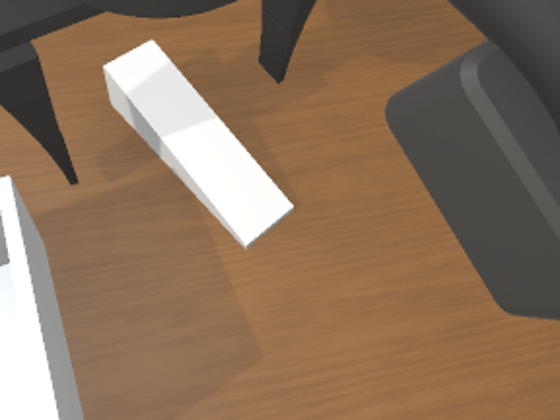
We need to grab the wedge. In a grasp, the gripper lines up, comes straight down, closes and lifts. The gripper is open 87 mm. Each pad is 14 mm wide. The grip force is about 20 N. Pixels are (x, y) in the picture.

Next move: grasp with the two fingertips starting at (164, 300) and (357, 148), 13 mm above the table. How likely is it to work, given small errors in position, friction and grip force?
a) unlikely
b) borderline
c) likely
a
